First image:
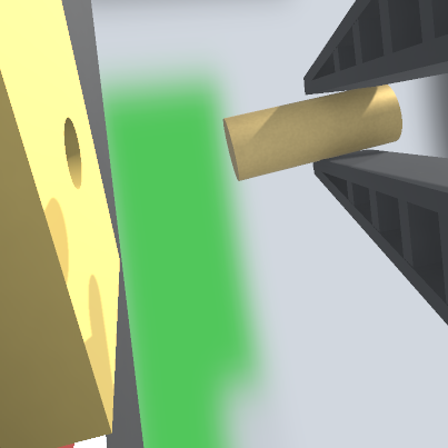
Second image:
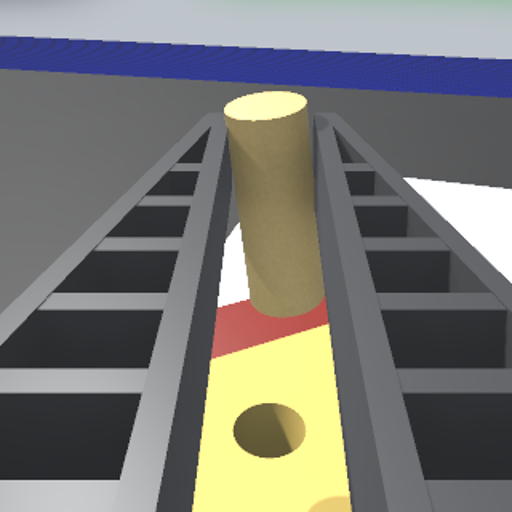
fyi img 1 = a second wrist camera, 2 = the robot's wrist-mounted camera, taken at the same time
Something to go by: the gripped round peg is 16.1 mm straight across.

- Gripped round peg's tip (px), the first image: [230, 149]
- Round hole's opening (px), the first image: [73, 153]
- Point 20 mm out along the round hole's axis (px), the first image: [162, 142]
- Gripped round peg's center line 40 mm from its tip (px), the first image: [377, 114]
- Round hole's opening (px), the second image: [269, 429]
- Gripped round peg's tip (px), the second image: [287, 293]
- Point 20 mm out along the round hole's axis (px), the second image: [269, 355]
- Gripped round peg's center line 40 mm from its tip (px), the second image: [266, 119]
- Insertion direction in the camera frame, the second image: [0.00, 0.96, 0.29]
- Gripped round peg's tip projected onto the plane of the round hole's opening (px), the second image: [286, 430]
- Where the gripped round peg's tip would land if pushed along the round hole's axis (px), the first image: [75, 170]

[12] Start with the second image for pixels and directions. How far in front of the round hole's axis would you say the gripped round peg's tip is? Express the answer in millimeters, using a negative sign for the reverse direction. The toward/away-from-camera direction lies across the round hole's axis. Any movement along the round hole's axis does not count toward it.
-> +0.5

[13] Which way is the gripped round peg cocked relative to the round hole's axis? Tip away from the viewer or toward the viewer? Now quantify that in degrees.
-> Away, 1.7°

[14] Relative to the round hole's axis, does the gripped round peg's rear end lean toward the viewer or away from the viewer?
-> Toward

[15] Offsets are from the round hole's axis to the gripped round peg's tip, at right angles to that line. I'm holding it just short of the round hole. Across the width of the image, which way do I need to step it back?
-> To the left.

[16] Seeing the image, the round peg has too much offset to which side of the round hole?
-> The right

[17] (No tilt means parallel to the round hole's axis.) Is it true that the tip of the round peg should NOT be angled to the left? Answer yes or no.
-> no

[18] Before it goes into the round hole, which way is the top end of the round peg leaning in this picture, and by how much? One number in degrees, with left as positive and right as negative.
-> 6.1°

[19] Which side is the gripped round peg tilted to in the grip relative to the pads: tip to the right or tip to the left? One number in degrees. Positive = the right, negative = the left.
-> +6.1
